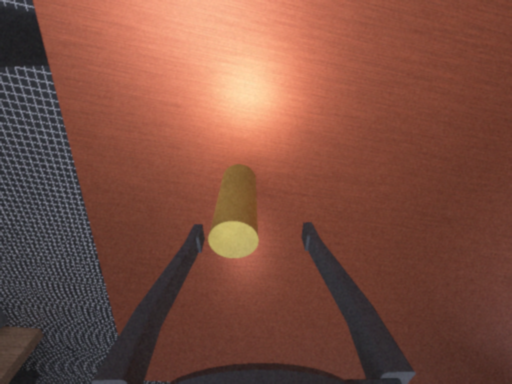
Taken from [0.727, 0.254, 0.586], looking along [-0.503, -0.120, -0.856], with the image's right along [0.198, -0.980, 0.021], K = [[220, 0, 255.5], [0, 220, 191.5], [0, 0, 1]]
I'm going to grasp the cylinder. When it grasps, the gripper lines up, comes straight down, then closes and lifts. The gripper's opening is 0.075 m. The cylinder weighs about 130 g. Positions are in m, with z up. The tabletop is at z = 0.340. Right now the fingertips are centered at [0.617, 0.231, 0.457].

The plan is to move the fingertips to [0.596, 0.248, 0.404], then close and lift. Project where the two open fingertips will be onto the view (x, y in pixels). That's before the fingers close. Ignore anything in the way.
[195, 209] and [269, 208]

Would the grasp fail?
No.
